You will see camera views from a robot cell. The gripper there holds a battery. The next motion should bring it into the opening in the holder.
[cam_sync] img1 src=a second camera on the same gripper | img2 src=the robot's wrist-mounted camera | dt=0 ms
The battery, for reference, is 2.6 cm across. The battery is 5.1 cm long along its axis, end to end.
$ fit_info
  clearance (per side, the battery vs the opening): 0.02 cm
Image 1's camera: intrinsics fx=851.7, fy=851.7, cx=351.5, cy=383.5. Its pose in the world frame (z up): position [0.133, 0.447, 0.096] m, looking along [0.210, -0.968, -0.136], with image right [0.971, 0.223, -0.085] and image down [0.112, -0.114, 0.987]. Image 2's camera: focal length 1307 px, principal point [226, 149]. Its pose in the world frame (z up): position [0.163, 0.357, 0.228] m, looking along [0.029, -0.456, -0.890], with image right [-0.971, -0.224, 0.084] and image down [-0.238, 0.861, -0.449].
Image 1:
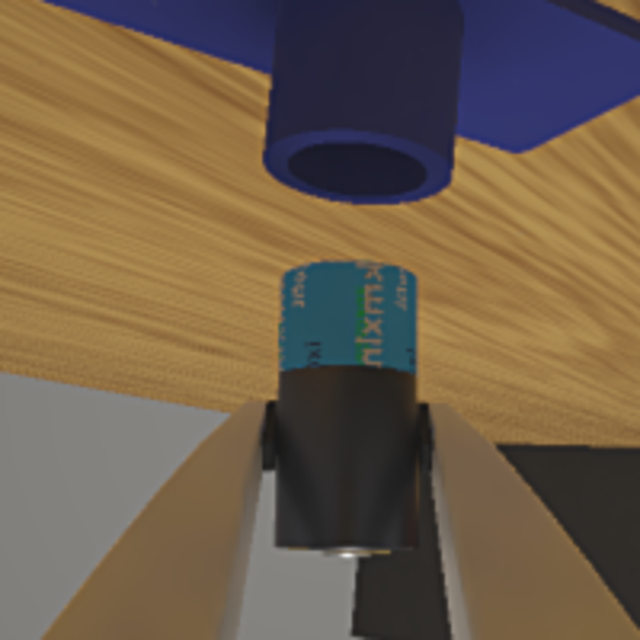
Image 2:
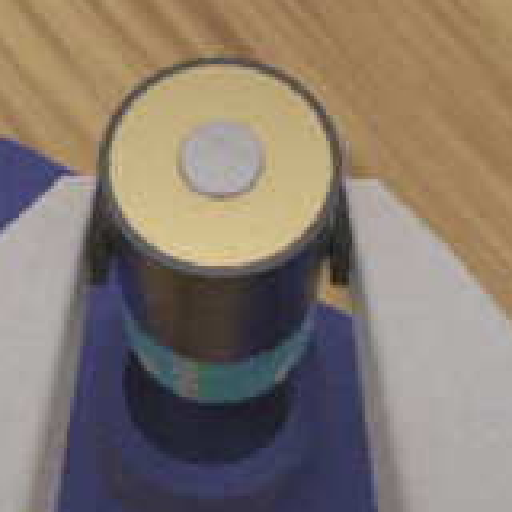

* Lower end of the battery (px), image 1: [349, 279]
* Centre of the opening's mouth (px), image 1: [357, 171]
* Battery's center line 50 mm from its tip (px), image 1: [346, 549]
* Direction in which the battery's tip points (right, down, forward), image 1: [0.01, -0.99, 0.16]
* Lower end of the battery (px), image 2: [218, 311]
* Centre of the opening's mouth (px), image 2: [209, 379]
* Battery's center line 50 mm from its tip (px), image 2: [220, 161]
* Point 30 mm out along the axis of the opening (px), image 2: [225, 313]
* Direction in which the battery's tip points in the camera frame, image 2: [-0.01, 0.43, 0.90]
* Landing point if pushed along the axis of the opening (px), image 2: [208, 355]
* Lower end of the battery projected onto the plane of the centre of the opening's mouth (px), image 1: [358, 179]
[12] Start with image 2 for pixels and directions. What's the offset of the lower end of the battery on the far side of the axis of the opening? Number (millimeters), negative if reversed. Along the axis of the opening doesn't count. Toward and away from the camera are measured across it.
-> 4
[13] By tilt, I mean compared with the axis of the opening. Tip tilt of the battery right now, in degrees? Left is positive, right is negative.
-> -4°
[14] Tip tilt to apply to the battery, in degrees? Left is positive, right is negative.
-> +4°
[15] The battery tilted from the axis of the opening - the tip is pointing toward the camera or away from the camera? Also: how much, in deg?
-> Away, 2°
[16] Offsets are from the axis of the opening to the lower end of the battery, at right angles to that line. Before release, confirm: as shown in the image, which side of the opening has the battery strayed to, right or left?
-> Left
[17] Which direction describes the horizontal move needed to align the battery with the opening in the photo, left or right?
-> Right
